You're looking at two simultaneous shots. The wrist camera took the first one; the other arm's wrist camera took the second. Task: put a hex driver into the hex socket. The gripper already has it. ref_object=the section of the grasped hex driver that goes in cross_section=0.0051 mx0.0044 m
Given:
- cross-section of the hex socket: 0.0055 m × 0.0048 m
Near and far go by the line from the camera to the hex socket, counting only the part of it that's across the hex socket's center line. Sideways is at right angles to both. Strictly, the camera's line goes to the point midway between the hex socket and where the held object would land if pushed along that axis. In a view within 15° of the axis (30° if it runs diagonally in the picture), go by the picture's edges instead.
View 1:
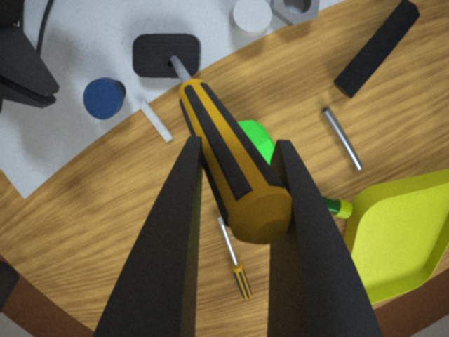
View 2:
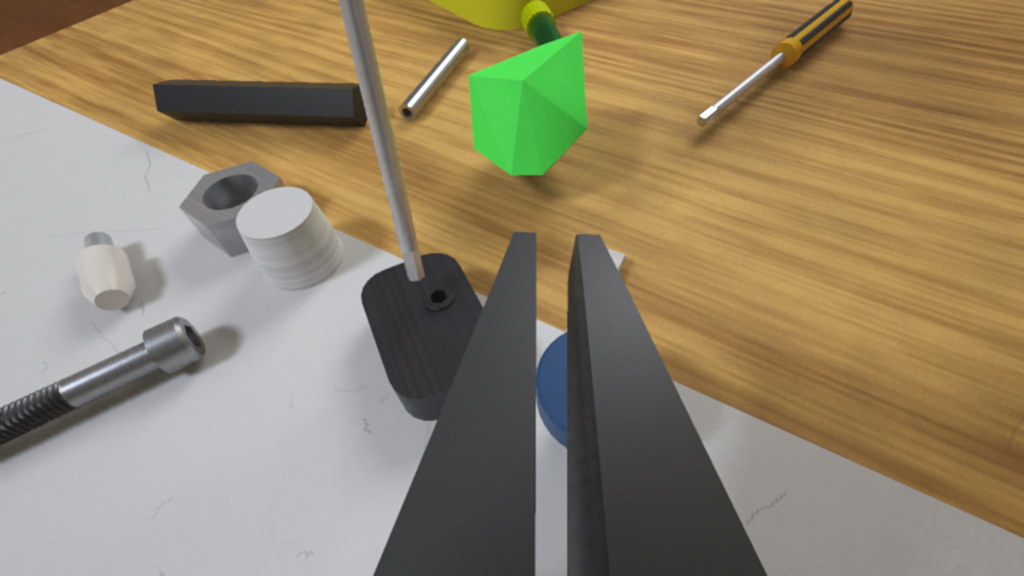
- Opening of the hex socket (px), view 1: (170, 63)
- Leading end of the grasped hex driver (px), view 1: (174, 58)
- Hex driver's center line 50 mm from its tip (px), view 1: (184, 77)
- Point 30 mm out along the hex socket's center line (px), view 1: (160, 68)
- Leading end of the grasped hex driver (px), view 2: (416, 277)
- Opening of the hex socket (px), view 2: (438, 296)
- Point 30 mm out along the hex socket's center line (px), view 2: (417, 226)
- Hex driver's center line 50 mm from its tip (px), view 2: (374, 97)
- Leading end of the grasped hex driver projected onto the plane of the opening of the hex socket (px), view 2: (422, 293)
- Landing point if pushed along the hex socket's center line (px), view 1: (176, 58)
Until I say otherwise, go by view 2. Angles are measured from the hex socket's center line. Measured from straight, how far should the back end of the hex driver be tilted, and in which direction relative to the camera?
17.3°, toward the camera
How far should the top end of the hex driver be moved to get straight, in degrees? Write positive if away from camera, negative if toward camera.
-17.3°
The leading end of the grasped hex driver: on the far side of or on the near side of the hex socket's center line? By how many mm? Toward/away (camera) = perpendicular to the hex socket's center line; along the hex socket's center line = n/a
Far side, 3 mm
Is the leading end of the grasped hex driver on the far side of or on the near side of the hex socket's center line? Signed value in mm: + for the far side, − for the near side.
3
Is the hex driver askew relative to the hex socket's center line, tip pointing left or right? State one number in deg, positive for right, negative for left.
-4.6
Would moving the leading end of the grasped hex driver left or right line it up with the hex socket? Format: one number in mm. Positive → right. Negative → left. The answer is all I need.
4
